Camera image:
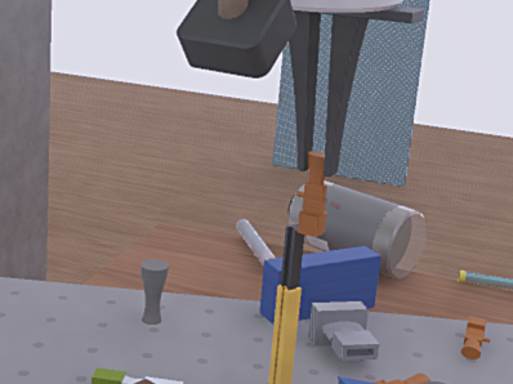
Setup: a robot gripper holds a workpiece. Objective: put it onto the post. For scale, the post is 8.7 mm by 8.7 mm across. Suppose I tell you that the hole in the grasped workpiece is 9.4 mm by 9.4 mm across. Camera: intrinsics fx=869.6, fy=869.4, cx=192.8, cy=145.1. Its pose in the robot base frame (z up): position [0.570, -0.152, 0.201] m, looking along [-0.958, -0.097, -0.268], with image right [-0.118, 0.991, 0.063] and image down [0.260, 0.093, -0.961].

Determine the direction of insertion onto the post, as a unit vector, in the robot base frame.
[0.00, 0.00, -1.00]
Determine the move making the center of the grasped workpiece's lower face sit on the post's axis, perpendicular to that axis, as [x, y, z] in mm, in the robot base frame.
[-9.5, -9.5, 0.0]
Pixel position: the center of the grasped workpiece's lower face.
[311, 232]
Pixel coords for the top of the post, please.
[295, 227]
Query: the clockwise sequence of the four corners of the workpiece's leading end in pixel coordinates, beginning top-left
[296, 232], [306, 226], [325, 231], [315, 237]
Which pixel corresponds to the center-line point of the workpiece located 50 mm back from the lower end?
[319, 155]
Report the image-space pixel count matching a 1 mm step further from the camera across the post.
0.5
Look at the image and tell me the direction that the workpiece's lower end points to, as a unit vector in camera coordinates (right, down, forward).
[-0.06, 0.96, 0.27]
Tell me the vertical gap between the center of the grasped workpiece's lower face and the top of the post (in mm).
1.2 mm
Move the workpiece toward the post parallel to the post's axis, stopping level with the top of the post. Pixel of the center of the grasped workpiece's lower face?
[310, 233]
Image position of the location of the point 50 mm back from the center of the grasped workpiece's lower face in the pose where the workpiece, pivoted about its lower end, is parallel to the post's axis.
[319, 155]
